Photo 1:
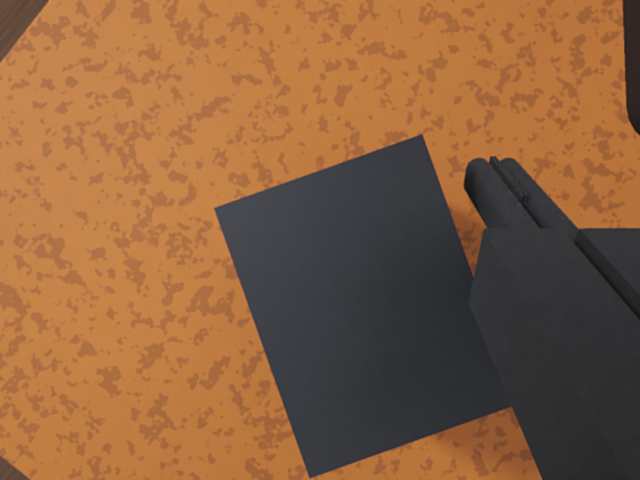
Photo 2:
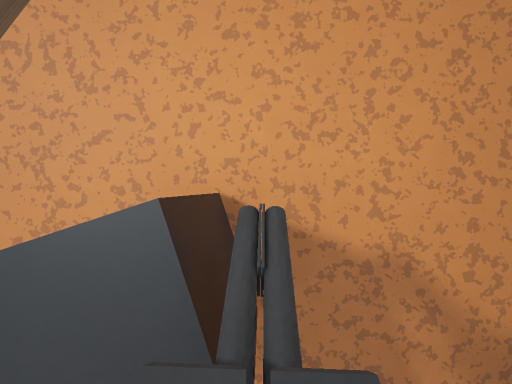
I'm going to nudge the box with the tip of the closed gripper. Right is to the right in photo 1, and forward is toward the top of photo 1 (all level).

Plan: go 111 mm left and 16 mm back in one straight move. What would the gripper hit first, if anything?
The box
